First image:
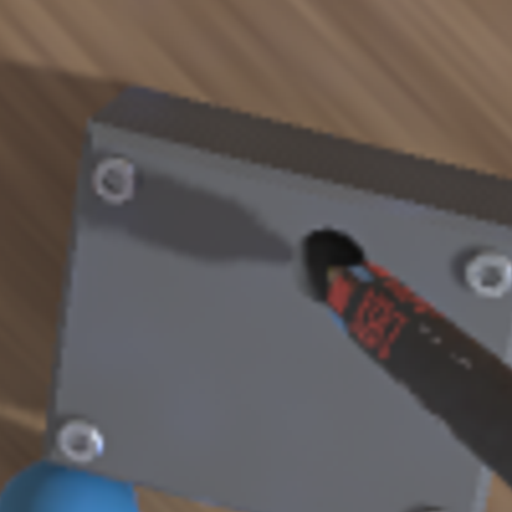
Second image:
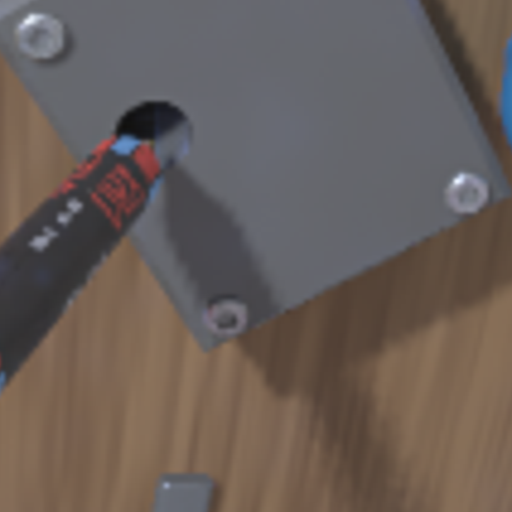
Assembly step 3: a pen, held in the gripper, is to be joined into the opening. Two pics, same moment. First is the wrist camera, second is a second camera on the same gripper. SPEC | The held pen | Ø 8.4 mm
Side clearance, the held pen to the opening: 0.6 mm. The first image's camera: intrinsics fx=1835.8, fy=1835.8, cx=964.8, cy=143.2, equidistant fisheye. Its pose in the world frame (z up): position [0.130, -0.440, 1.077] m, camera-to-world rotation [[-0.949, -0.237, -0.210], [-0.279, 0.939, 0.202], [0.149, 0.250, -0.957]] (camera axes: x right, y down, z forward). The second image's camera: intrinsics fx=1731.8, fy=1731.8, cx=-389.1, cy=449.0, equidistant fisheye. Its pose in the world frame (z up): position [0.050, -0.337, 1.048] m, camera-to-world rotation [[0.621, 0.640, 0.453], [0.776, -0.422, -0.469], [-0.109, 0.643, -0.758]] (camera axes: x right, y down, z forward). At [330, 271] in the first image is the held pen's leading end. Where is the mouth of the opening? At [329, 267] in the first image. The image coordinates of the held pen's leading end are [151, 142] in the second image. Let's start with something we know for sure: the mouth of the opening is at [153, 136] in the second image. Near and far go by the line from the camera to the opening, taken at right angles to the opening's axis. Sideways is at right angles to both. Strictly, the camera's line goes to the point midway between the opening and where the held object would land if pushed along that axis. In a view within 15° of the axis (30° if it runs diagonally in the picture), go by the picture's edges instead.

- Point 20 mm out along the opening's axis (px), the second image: [180, 227]
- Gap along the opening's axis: 1.9 mm
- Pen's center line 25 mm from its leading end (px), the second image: [102, 198]
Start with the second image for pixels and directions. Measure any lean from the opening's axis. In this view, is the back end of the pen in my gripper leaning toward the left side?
Yes
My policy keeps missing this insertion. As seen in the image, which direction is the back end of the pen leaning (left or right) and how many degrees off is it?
Left, 15 degrees
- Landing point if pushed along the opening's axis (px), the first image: [333, 266]
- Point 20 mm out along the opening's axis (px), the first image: [296, 325]
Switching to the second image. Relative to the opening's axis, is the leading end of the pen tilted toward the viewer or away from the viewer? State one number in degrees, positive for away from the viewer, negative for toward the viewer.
21
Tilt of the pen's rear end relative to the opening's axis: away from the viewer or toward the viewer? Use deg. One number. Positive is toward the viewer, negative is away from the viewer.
21
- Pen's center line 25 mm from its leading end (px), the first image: [391, 323]
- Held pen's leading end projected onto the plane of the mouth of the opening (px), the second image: [149, 134]
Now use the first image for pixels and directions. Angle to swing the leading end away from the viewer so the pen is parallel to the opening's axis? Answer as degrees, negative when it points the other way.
-18
